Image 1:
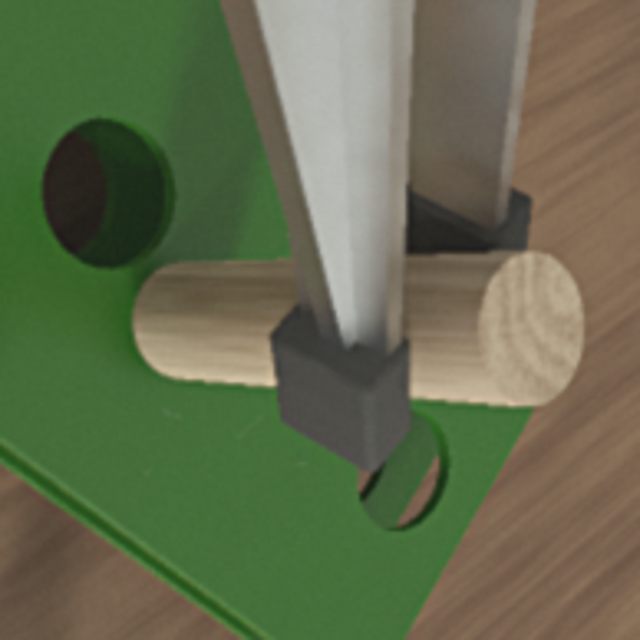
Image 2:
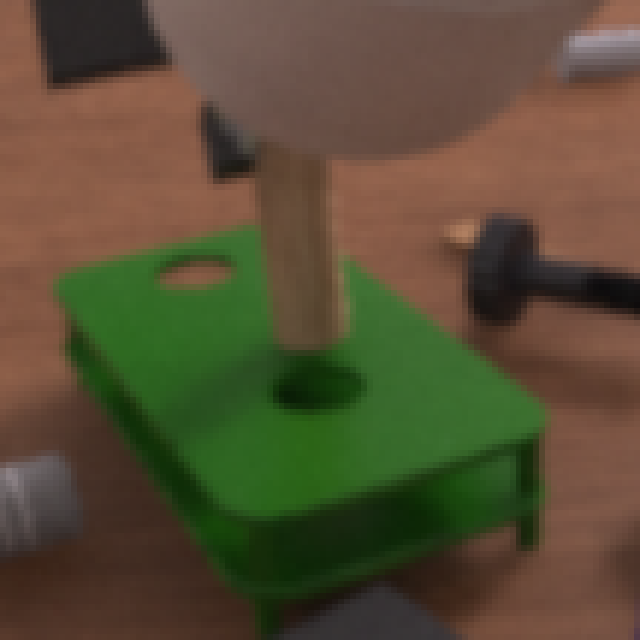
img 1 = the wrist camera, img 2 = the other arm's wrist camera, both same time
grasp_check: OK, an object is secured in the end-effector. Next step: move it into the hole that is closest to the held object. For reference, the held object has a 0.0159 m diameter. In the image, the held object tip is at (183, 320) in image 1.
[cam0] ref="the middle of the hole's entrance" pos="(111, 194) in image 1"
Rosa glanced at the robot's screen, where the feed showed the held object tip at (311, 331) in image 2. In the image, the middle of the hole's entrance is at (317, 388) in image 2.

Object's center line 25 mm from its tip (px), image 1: (294, 323)
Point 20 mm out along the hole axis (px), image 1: (193, 196)
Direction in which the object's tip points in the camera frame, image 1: [-0.67, -0.06, 0.74]
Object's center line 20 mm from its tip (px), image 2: (300, 247)
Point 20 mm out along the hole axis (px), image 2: (310, 298)
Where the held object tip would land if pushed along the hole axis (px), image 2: (312, 344)
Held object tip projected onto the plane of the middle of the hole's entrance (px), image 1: (171, 318)
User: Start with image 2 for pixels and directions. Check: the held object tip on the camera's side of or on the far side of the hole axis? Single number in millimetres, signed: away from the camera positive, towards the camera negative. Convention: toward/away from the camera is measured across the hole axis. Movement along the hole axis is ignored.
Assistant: 19.4
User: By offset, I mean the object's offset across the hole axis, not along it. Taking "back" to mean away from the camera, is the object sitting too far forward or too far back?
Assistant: too far back
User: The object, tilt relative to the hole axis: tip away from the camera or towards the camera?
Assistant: Away
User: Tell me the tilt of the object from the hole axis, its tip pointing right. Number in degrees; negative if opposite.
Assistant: 2.4
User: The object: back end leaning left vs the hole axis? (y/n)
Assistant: Yes
